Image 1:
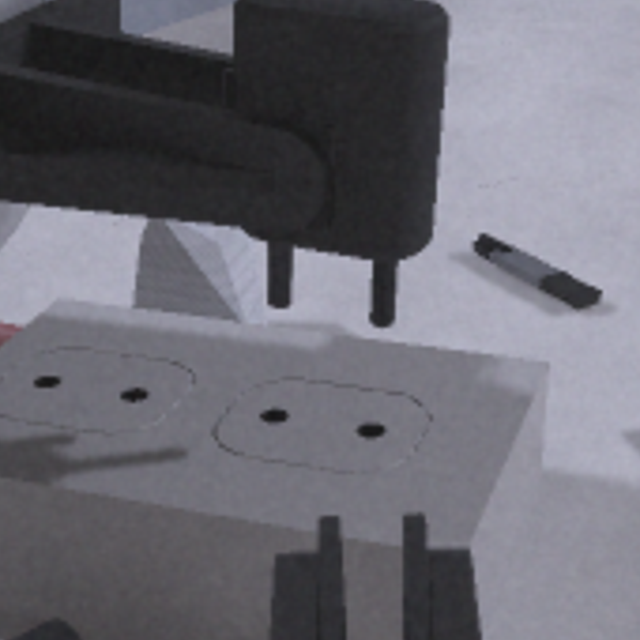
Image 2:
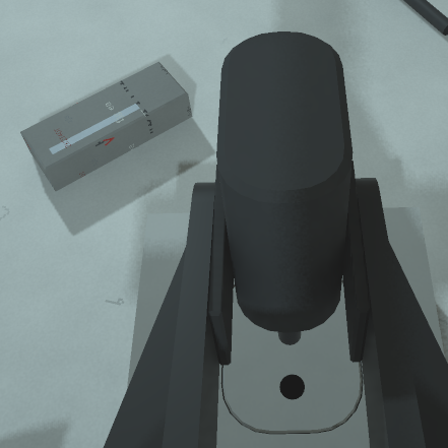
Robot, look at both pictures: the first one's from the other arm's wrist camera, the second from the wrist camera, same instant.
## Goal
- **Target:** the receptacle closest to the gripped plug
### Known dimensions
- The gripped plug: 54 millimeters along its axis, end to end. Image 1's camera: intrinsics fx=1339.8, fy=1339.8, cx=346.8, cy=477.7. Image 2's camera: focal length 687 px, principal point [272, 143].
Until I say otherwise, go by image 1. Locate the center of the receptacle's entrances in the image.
[322, 423]

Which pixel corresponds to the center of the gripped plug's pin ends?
[330, 314]

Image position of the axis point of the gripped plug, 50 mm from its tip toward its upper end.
[341, 25]

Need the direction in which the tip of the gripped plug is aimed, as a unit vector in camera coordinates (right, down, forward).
[-0.04, 0.83, 0.55]

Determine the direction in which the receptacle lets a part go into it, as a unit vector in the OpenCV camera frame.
[0.02, 0.84, 0.54]

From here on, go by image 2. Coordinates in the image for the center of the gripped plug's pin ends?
[288, 291]

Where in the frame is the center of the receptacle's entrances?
[290, 344]

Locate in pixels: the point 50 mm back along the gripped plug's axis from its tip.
[283, 119]

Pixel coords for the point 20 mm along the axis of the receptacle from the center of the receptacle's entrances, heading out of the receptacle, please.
[290, 305]

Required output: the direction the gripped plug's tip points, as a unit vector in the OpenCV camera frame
[0.03, 0.66, 0.75]

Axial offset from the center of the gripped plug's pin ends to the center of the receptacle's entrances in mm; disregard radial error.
22 mm

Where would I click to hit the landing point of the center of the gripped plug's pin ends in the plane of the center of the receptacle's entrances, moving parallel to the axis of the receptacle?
[289, 335]

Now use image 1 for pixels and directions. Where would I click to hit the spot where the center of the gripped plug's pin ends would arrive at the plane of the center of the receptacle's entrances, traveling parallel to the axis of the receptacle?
[333, 424]

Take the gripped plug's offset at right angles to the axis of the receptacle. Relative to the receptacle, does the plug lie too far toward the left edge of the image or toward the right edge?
It lies too far toward the right edge.

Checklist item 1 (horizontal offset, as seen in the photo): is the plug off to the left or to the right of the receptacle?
Right

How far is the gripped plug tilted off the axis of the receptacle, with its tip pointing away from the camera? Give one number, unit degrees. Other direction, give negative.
1.1

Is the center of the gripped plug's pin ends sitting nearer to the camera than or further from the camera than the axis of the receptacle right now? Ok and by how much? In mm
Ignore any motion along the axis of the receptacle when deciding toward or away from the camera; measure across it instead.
0 mm

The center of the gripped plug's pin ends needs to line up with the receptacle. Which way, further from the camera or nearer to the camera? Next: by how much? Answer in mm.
0 mm

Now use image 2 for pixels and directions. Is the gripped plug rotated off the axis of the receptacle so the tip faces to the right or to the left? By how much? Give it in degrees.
right, 0.2°
